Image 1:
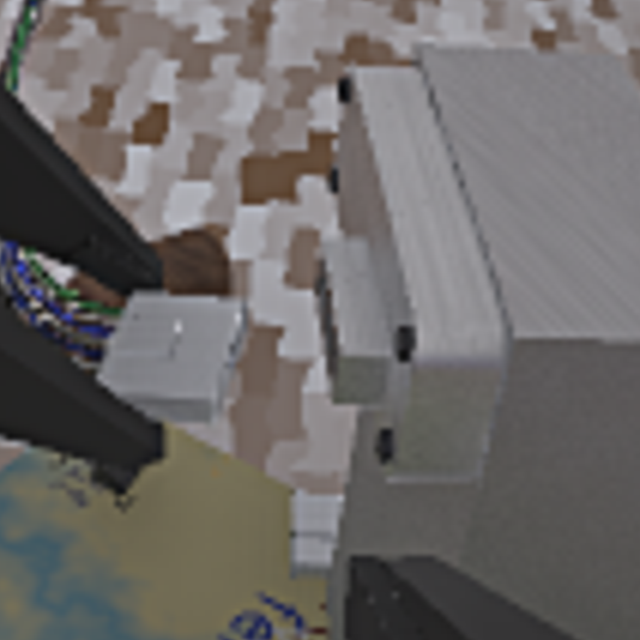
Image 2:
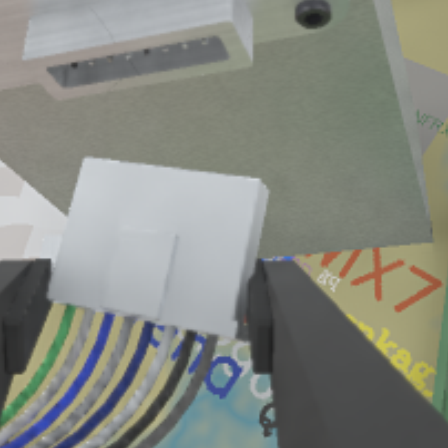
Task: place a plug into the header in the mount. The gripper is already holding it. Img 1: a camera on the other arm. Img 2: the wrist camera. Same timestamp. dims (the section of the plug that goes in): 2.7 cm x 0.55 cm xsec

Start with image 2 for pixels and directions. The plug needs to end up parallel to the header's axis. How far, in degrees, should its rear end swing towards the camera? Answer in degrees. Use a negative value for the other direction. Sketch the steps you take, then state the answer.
If it were straight, the plug would be seen about 63° from end-on
It's seen about 76° from end-on
Its rear end leans 76 - 63 = 13° further from the camera, so its leading end points nearer to the camera
Final answer: 13

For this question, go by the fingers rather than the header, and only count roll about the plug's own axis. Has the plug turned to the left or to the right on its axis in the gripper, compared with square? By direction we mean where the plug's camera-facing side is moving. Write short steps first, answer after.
Across its leading end, its midline runs from (91, 161) to (265, 184)
Square in the fingers, that would run from (82, 152) to (268, 192)
So it's rolled about 19° to the left
Final answer: Left

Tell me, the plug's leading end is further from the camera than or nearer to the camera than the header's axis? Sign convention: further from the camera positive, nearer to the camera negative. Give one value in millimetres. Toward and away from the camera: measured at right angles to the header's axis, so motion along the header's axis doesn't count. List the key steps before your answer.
Image 2: leading end at (174, 172), header at (136, 63)
Image 1: leading end at (232, 360), header at (326, 317)
Let g be the gap along the axis, d the offset away from image 2's camera, and s the offset to the right in image 2
s ≈ 6.6 mm
In image 2 it looks 14.8 mm out along the axis: 0.82 g + 0.57 d - 0.02 s = 14.8
In image 1 it looks 15.4 mm out along the axis: 0.99 g + 0.12 d - 0.07 s = 15.4
Solving: g = 15.6 mm, d = 3.8 mm
Final answer: 3.8

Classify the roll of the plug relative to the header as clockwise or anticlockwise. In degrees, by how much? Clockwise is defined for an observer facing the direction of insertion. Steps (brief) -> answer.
Across its leading end, its midline runs from (91, 161) to (265, 184)
Matched to the header, that would run from (92, 162) to (264, 183)
So it's rolled about 2° clockwise
Final answer: 2° clockwise

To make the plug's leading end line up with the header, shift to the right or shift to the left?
Left

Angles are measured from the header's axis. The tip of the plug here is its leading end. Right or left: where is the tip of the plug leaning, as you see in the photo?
right
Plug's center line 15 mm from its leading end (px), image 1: (146, 353)
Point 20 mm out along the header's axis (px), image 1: (208, 314)
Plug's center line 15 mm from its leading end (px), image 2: (149, 278)
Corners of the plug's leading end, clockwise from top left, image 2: (83, 155), (260, 178), (270, 190), (99, 167)
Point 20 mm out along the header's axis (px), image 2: (125, 186)
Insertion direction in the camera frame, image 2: [0.03, -0.85, 0.53]
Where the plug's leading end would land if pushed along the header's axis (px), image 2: (179, 80)
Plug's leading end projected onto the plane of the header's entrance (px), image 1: (325, 362)

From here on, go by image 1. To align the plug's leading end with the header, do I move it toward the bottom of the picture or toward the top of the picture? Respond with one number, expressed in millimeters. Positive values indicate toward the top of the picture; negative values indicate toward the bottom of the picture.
7.5

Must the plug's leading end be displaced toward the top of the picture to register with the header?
Yes
